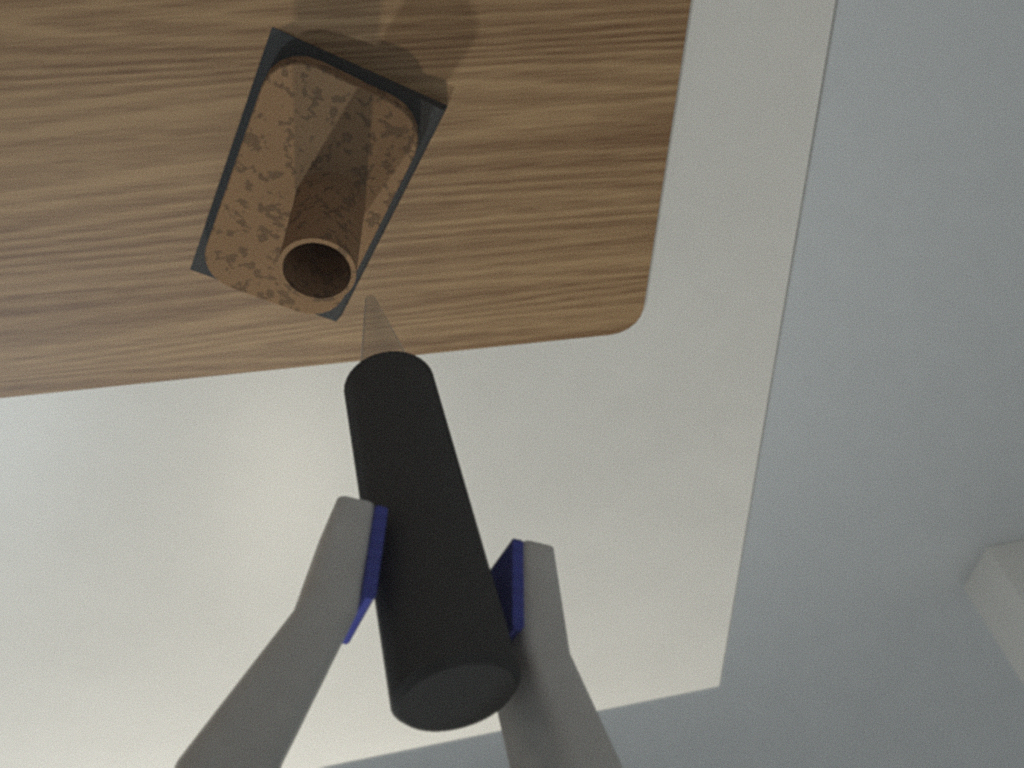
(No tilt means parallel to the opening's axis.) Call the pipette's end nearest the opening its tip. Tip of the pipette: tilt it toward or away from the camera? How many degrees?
Toward, 6.1°
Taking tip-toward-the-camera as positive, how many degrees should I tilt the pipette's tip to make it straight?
6.1 degrees
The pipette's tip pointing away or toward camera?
away
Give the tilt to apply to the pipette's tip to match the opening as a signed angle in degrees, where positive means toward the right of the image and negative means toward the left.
+9.4°
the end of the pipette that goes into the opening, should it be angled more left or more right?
right
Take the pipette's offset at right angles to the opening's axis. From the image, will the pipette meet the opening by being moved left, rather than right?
Yes
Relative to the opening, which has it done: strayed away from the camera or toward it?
toward
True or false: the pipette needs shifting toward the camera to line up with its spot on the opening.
False
